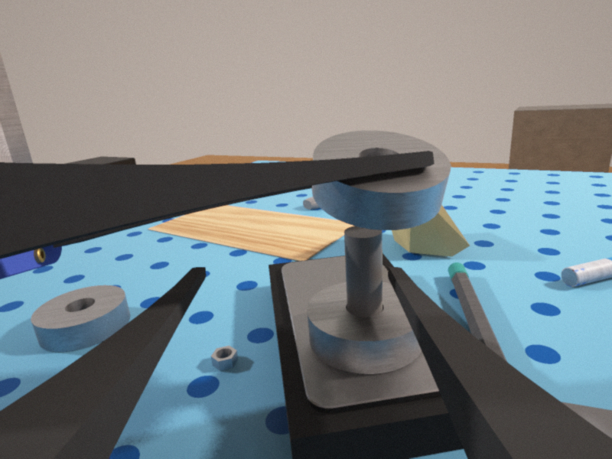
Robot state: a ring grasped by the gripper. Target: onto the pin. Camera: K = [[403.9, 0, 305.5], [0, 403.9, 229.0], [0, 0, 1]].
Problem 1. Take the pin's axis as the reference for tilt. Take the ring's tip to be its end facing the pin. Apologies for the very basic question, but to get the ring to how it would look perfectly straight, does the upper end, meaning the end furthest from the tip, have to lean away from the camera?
Yes
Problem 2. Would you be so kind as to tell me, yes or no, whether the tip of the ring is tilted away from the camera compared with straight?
Yes
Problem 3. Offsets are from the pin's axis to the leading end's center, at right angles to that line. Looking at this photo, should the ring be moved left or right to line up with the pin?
It should be moved left.
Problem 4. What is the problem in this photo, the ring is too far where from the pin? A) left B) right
B
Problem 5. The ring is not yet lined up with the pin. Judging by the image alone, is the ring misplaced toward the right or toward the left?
Toward the right
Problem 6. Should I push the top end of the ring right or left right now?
Left
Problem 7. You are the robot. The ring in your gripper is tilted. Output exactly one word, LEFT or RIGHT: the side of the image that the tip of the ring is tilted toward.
LEFT
